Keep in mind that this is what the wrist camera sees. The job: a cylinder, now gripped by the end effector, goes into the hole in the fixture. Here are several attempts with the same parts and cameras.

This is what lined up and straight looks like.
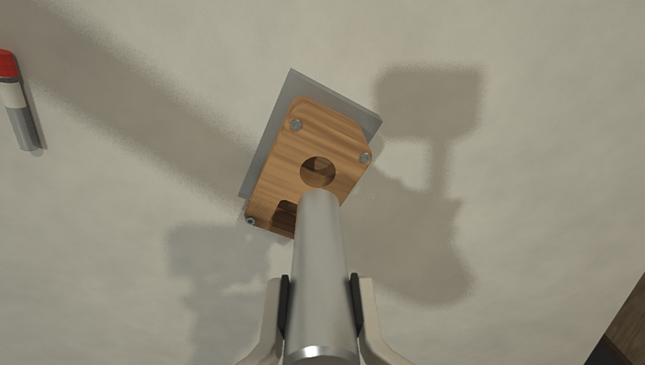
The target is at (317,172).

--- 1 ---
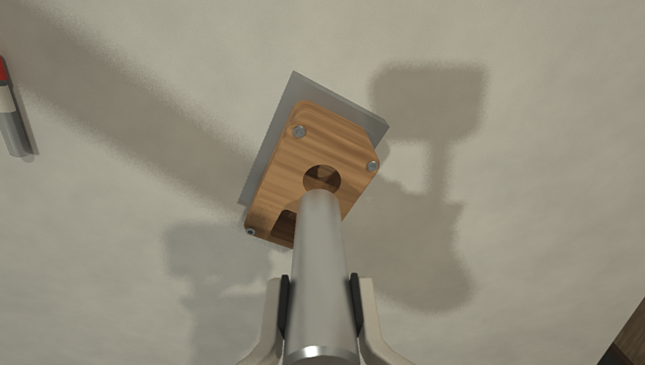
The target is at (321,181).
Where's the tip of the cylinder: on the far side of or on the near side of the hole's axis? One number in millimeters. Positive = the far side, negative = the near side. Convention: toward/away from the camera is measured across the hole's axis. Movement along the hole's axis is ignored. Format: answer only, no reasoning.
0
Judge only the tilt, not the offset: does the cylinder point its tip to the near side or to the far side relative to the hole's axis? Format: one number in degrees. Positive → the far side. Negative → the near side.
0
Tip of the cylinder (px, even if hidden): (318,204)
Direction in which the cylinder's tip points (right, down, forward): [-0.03, -0.53, 0.84]
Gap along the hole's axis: 20 mm

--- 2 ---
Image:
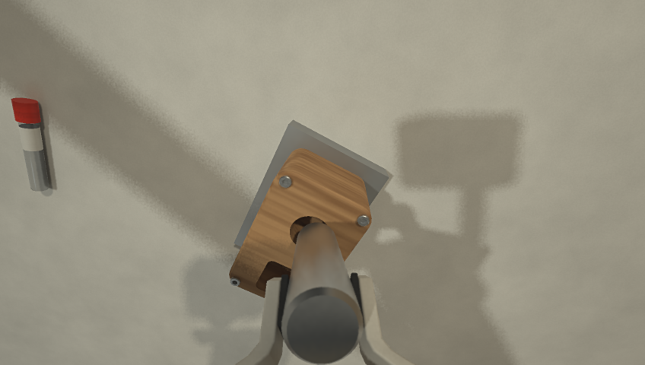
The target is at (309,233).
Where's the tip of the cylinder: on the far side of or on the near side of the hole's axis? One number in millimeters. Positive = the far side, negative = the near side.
1
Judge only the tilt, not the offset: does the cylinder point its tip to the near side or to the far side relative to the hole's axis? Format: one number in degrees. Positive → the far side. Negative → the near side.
20
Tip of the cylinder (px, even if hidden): (316,240)
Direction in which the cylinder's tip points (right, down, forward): [-0.05, -0.08, 1.00]
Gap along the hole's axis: 3 mm

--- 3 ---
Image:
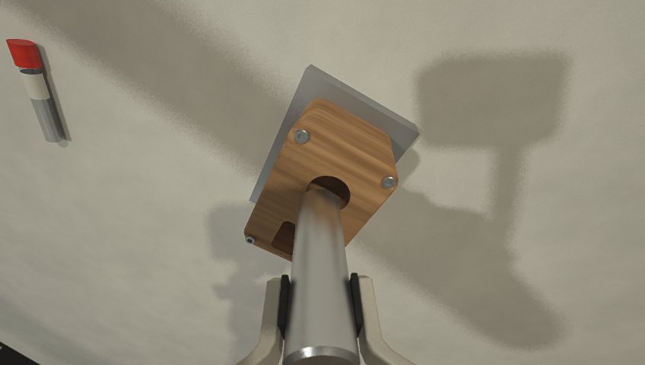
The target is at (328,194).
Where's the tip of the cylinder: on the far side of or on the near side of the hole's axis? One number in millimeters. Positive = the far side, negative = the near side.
6
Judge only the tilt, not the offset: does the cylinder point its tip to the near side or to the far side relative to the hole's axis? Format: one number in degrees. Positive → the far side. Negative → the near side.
2
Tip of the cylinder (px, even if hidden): (318,204)
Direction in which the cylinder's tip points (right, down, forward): [-0.03, -0.53, 0.84]
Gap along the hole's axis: 2 mm

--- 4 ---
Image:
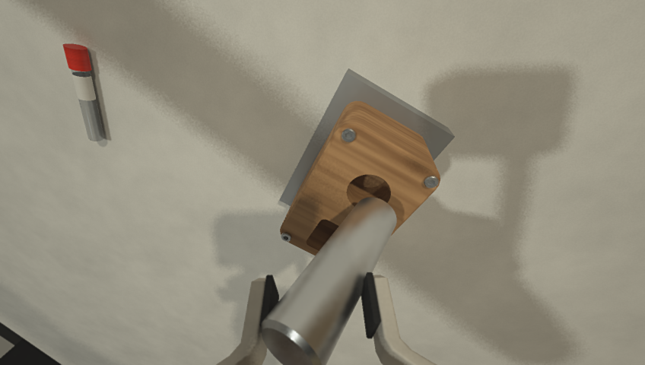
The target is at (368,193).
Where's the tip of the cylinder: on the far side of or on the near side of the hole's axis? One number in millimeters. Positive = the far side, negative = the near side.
6
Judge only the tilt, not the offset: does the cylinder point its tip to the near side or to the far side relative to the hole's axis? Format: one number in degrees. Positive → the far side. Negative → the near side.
3
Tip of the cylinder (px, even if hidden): (376,214)
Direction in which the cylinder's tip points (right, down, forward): [0.50, -0.43, 0.75]
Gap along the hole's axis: 8 mm

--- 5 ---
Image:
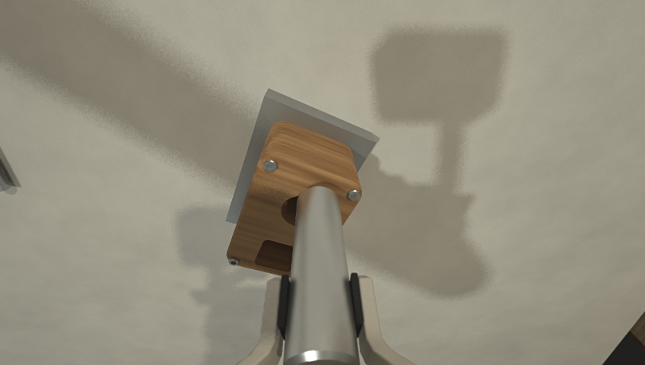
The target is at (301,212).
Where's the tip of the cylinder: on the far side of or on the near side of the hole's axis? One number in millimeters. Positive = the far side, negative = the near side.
-11
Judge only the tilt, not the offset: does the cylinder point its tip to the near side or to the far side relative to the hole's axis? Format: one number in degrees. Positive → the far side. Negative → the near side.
0
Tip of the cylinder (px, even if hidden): (318,201)
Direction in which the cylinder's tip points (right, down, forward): [-0.03, -0.57, 0.82]
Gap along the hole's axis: 5 mm

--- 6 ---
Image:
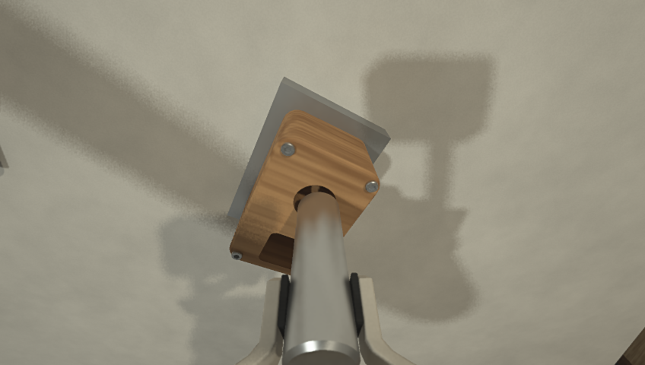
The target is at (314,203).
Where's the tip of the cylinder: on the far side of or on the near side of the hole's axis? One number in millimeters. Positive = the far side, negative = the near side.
1
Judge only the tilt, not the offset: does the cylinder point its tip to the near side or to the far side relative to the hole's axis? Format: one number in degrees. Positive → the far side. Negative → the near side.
3
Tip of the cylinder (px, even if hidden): (318,208)
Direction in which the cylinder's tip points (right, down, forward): [-0.02, -0.49, 0.87]
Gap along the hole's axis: 2 mm

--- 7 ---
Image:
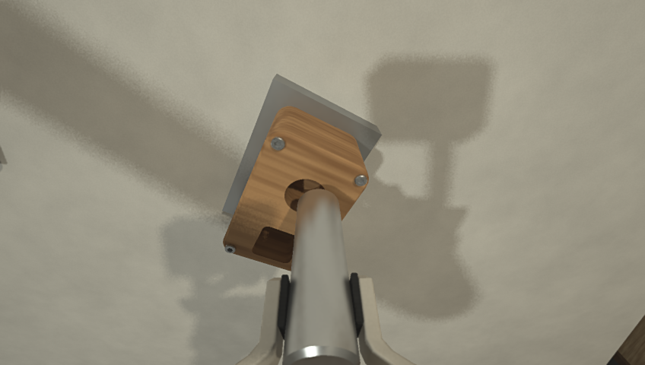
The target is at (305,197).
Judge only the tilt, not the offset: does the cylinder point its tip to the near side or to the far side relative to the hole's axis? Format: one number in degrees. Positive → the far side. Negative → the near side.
0
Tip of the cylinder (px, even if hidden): (318,204)
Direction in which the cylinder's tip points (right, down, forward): [-0.03, -0.53, 0.84]
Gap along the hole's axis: 6 mm
